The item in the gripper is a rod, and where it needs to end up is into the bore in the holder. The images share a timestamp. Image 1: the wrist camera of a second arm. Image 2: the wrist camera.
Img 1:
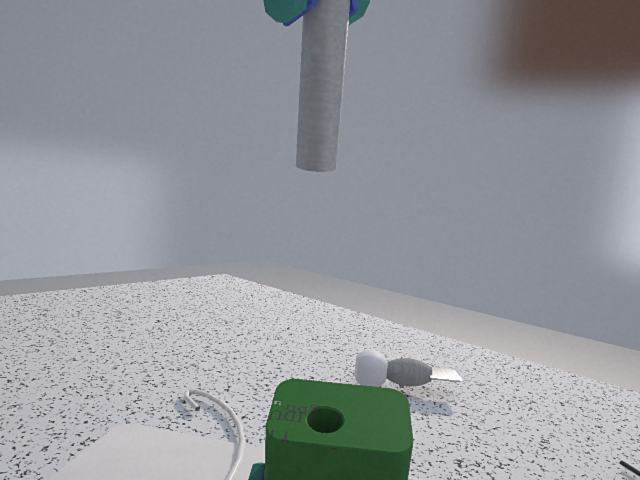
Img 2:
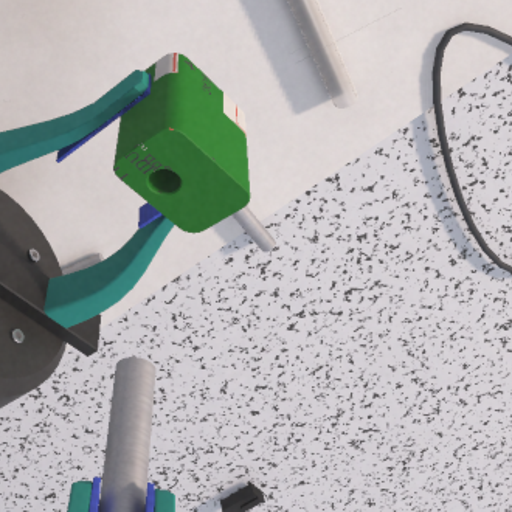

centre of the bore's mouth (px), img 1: (324, 419)
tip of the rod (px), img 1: (316, 166)
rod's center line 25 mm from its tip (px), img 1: (325, 22)
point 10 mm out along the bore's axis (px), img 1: (327, 382)
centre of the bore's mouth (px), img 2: (164, 182)
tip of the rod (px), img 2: (135, 368)
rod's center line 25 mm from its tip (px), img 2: (122, 500)
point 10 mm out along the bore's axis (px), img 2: (162, 210)
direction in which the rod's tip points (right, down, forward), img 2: [0.11, -0.66, 0.75]
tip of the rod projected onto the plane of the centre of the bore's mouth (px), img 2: (152, 170)
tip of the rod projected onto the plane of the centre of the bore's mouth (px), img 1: (303, 415)

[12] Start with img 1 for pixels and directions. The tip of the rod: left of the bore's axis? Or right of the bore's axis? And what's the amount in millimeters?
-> left, 5 mm

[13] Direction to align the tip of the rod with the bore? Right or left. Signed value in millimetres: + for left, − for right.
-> -5

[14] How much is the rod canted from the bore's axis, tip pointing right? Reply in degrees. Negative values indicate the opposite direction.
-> -1

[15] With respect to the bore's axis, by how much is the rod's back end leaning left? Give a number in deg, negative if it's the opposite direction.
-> -1

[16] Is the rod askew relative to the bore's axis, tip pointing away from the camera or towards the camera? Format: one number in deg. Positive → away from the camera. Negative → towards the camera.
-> 2
